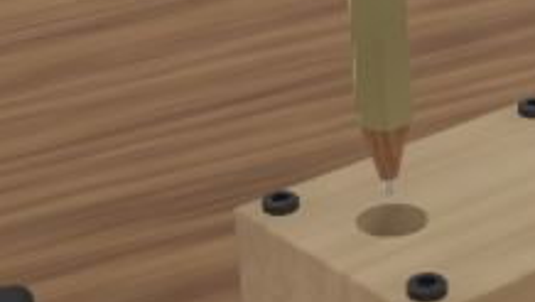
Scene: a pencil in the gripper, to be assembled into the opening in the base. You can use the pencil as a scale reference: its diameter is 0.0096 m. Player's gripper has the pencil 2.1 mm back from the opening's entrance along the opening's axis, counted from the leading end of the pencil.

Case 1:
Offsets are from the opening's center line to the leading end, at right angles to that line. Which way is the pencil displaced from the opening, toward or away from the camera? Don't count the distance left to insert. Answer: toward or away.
away
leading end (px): (389, 195)
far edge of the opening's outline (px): (391, 203)
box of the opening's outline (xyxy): [355, 203, 429, 237]
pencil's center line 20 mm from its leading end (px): (382, 79)
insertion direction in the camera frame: [0.05, 0.94, 0.35]
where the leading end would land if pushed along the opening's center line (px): (390, 207)
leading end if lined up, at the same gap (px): (391, 208)
